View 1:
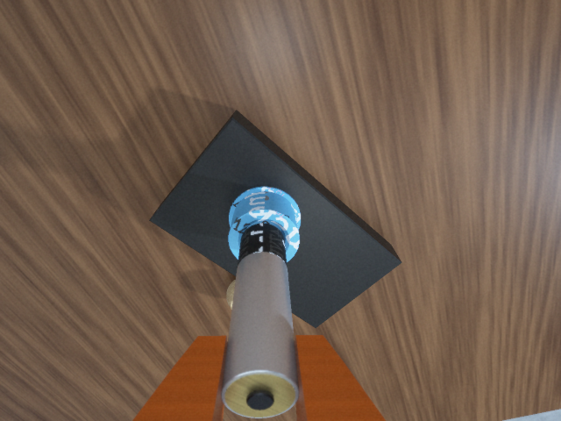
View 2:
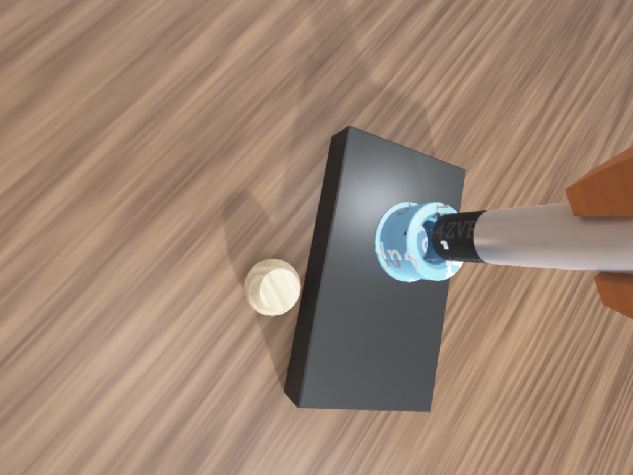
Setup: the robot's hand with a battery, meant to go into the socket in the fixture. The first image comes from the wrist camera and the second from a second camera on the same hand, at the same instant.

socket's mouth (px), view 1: (264, 241)
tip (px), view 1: (262, 241)
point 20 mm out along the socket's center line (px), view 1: (262, 271)
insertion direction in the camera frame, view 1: [-0.02, -0.47, 0.88]
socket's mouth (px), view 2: (438, 241)
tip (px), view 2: (449, 237)
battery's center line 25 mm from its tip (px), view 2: (506, 236)
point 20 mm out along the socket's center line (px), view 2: (480, 240)
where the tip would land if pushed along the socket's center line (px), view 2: (442, 237)
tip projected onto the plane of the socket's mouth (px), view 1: (262, 236)

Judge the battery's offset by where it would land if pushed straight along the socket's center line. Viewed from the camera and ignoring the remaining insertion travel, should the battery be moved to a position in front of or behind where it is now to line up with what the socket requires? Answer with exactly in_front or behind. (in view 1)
behind

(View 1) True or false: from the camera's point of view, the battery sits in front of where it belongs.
True

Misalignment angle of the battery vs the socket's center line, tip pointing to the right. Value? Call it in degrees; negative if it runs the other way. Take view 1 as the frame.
-1

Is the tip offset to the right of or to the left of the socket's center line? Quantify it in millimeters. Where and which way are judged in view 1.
0.5 mm left

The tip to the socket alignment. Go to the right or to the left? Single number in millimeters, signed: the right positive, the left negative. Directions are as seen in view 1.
0.5
